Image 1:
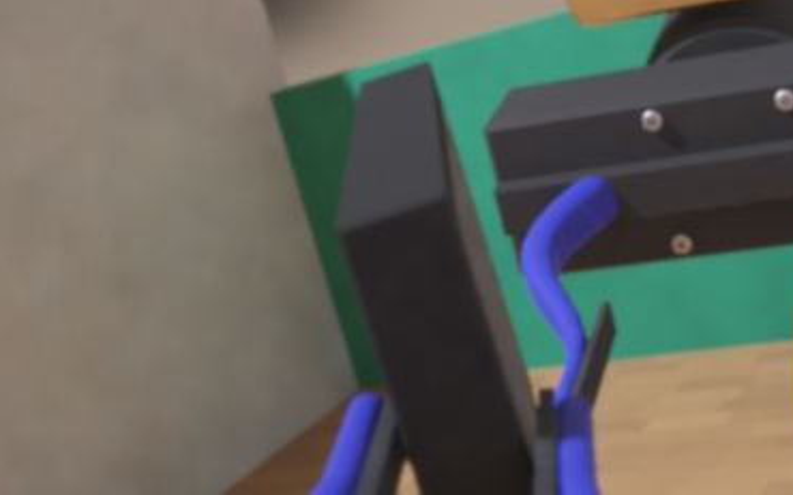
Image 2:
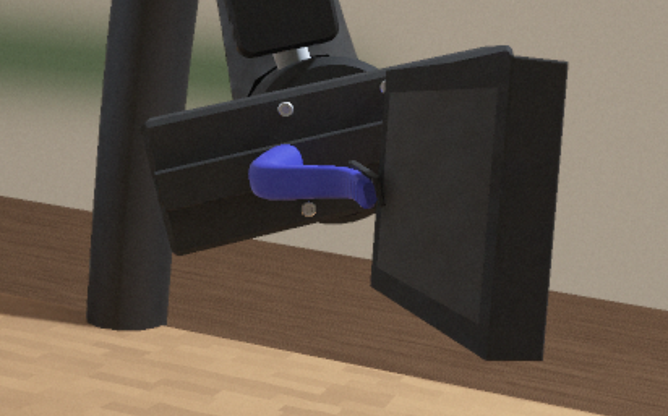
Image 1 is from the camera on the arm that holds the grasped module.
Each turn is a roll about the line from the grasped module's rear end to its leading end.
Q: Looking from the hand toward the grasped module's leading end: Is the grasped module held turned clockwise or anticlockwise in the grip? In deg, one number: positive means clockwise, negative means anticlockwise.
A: -17
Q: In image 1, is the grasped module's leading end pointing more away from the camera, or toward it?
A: away
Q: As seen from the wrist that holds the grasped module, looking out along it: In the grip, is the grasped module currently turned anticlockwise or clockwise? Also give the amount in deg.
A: 17 degrees anticlockwise
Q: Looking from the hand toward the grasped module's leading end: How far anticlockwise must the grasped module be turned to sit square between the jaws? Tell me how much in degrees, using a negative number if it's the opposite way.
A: -17
